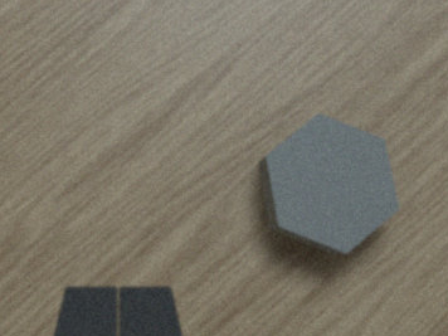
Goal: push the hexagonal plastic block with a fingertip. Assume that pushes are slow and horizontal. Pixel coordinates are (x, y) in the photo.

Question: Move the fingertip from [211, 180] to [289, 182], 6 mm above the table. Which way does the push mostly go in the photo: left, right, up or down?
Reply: right

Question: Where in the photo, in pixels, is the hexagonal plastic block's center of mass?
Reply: [326, 184]

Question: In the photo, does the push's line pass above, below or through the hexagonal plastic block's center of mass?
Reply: Through it

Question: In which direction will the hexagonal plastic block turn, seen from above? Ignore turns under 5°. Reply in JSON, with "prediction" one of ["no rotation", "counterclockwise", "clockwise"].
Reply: {"prediction": "no rotation"}
